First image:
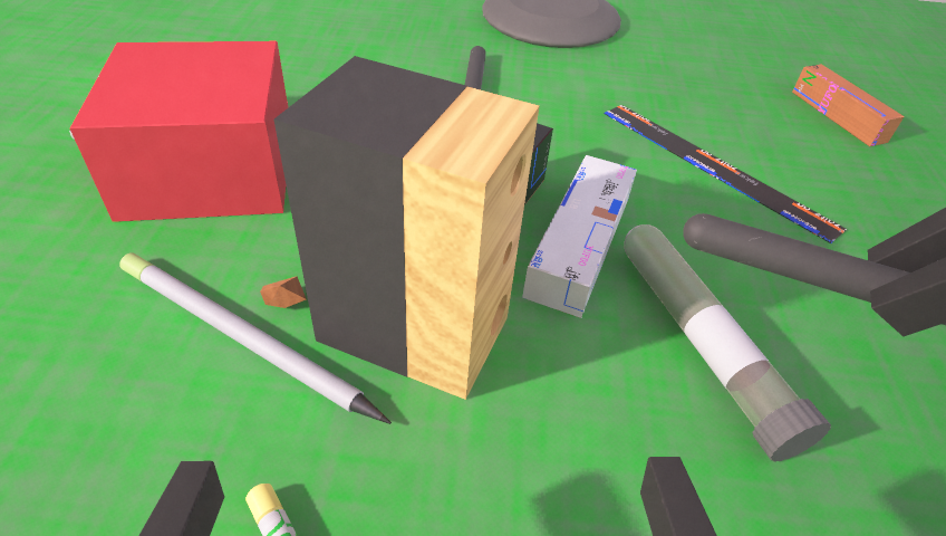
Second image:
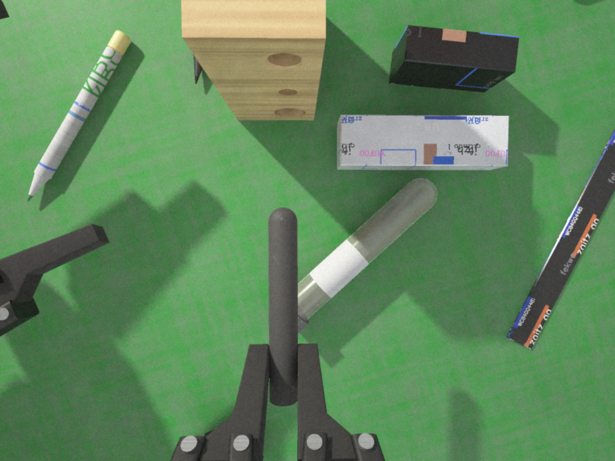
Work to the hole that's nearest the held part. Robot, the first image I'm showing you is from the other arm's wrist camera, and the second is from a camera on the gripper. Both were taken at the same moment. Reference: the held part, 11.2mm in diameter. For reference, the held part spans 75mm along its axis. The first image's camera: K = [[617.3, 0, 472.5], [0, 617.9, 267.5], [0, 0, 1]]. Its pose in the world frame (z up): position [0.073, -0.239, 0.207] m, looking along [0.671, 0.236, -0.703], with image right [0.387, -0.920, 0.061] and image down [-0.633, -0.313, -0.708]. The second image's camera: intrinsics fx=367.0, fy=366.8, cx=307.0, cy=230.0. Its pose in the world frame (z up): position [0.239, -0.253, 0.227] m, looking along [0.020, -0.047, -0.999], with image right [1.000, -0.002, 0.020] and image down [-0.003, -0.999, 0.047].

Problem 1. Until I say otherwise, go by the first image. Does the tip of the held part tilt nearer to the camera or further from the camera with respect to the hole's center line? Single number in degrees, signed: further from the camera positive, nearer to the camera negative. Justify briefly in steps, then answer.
Tip at (684, 226)
50 mm back along its center line: (858, 278)
If it were straight, that would be at (858, 278)
The difference has a component of 0.0 px further from the camera
At about 1.18 px/mm, that's 0.0 / 1.18 = 0.0 mm
Its rear end leans asin(0.0 / 50) = 0° that way
So: 0
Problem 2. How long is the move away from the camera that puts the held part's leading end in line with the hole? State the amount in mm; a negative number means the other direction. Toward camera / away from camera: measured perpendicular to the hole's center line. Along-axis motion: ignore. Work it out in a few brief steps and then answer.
The first image: tip at (684, 226), hole at (518, 175)
The second image: tip at (282, 207), hole at (284, 61)
Let g be the gap along the axis, d the offset away from the first image's camera, and s the offset downward in the first image
s ≈ 0.5 mm
In the first image it looks 53.1 mm out along the axis: 0.98 g + 0.21 d = 53.1
In the second image it looks -1.0 mm across the axis (right is positive): 0.82 d - 0.57 s = -1.0
Solving: g = 54.4 mm, d = -0.9 mm
So: +0.9
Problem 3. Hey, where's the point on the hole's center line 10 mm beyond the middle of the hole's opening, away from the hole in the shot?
(547, 184)
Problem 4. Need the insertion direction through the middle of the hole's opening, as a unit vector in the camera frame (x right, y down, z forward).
[-0.92, -0.31, 0.24]
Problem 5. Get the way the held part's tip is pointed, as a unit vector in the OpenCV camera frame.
[-0.92, -0.31, 0.24]
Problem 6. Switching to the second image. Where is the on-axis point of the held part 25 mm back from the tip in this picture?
(283, 272)
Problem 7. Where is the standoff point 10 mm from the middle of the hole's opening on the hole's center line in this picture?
(284, 88)
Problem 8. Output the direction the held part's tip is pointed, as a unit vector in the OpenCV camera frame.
[0.00, -1.00, -0.05]
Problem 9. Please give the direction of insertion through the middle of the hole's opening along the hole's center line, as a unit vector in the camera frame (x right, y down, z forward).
[0.00, -1.00, -0.05]
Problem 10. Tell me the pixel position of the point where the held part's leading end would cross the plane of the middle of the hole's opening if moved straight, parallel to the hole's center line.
(282, 61)
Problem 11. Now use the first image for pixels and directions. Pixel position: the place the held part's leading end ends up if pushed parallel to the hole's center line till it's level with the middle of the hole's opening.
(517, 177)
